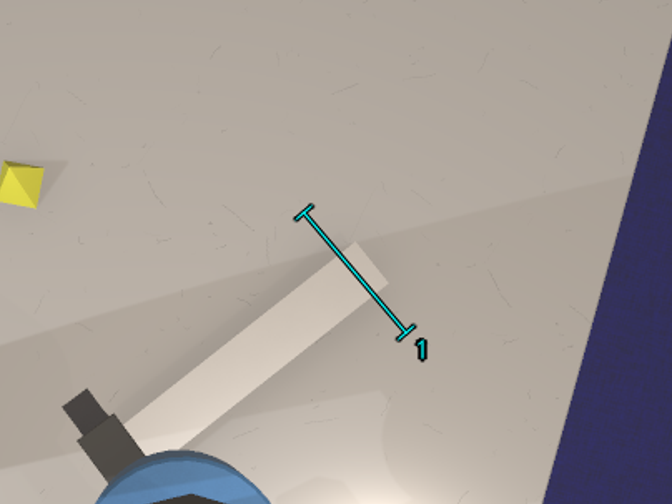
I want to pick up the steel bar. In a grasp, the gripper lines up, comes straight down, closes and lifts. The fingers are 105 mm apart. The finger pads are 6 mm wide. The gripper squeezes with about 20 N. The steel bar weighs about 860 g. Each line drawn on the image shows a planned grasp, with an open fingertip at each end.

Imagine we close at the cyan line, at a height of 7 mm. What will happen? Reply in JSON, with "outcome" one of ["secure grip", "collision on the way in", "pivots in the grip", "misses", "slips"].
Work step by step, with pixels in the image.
Open fingertips: [303, 212] and [406, 332]
Way in: clear.
The fingers overlap it by 10 mm from their tips.
Width at the pads: 35 mm
Once gripped, the pads press on it head-on.
Weight: about 860 g
Center of mass: [253, 355], 87 mm horizontally from the middle of where it's gripped
That's more twist than the pads can resist.
Answer: {"outcome": "pivots in the grip"}
